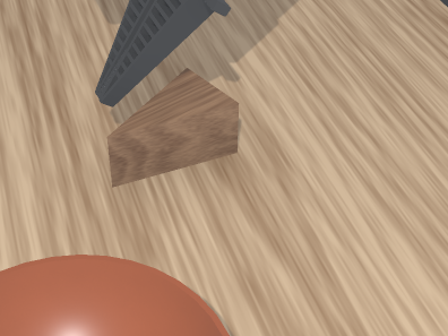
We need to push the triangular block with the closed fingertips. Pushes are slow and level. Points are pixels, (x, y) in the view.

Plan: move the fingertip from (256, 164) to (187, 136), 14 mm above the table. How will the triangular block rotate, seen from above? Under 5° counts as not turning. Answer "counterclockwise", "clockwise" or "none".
counterclockwise
